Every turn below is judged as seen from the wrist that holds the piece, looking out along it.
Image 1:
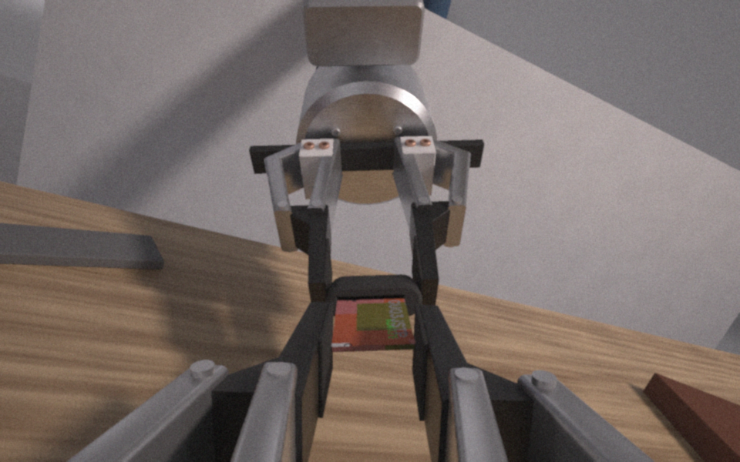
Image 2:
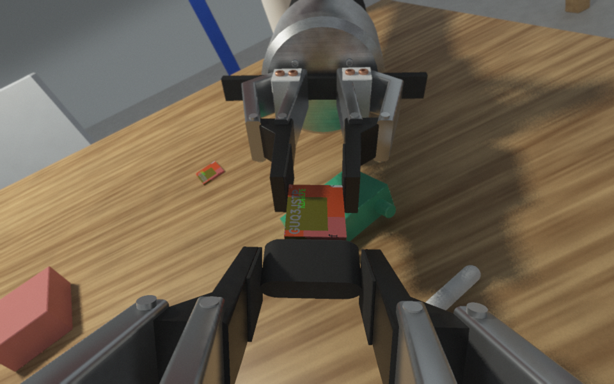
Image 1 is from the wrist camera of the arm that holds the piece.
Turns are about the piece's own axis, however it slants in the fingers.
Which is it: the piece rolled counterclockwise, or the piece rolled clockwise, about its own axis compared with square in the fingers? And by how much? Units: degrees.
Counterclockwise, 2.7°
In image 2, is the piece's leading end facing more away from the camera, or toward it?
Toward
